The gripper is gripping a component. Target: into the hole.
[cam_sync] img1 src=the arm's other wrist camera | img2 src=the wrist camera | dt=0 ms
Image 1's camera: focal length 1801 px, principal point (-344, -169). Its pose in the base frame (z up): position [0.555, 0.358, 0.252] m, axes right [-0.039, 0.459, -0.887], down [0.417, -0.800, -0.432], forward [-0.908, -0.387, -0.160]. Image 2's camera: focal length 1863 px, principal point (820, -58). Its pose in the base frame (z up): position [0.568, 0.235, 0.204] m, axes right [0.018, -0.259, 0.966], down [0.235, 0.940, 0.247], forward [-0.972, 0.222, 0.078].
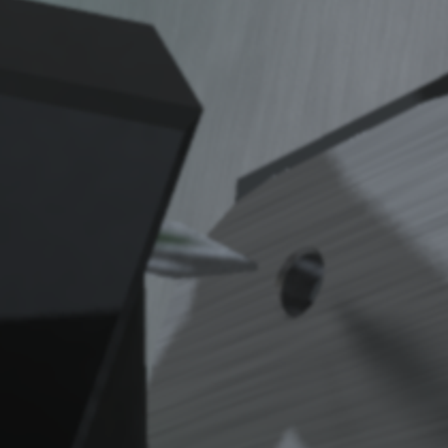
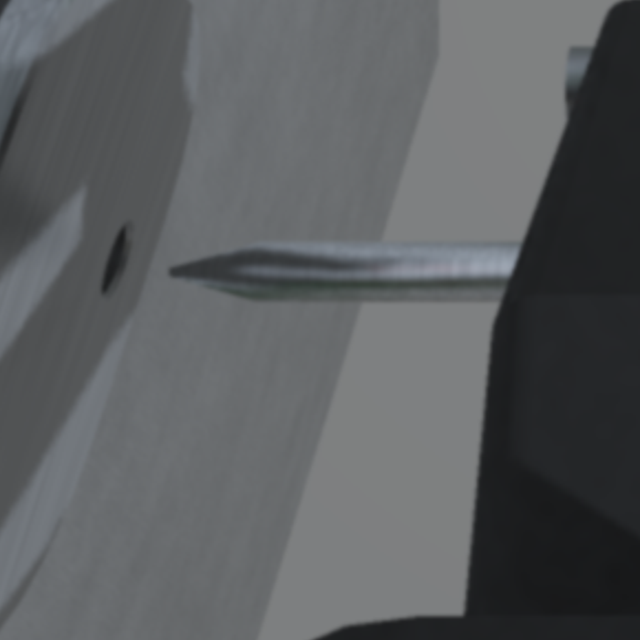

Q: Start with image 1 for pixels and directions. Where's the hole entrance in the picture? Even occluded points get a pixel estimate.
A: (298, 282)
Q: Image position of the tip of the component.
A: (256, 267)
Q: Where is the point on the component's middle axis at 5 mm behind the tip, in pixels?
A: (193, 254)
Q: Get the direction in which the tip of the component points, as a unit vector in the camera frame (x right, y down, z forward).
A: [0.98, 0.20, 0.07]
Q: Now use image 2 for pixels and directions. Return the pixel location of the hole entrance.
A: (117, 260)
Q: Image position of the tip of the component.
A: (170, 272)
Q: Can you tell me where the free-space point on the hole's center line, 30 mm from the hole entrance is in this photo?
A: (524, 356)
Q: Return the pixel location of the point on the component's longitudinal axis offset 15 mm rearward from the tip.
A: (378, 272)
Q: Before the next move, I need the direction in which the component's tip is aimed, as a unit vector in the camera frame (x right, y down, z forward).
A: [-1.00, 0.00, 0.00]
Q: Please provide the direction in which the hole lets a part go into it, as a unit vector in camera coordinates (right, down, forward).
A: [-0.97, -0.25, -0.08]
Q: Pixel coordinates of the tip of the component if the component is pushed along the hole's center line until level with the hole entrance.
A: (116, 259)
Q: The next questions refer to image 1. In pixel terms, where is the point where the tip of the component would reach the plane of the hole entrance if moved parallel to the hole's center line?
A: (297, 286)
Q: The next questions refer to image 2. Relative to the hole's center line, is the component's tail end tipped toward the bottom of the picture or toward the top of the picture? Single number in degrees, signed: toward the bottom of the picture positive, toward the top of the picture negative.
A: -13
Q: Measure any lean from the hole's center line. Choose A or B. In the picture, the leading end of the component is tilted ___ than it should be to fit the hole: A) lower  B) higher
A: A
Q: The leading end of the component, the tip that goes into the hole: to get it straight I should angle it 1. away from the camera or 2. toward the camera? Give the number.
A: 2
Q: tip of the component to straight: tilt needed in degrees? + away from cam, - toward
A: -8°
